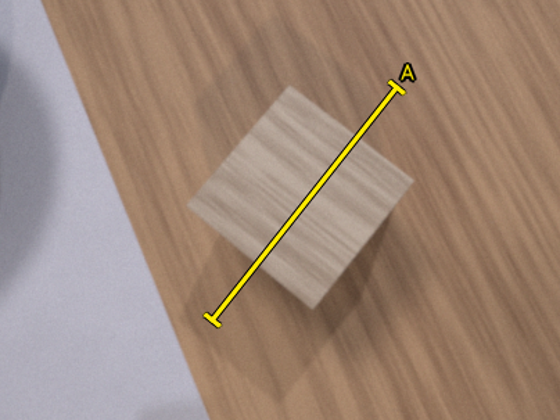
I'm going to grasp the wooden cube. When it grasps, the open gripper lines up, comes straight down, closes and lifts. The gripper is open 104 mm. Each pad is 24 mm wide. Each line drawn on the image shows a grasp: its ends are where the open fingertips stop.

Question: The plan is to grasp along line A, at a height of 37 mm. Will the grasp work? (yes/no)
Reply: yes
